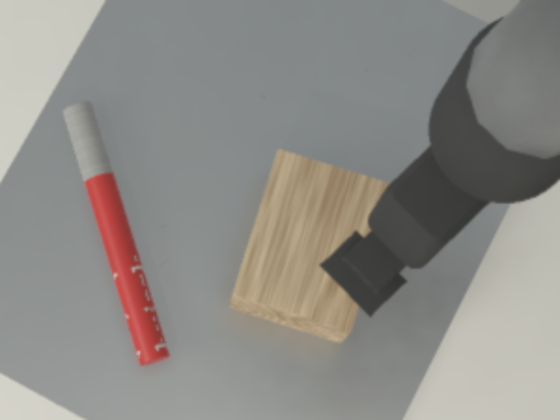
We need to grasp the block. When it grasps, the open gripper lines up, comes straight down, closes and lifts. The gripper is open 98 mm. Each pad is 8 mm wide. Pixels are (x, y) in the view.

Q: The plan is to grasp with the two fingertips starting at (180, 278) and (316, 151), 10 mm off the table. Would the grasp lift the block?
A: No.
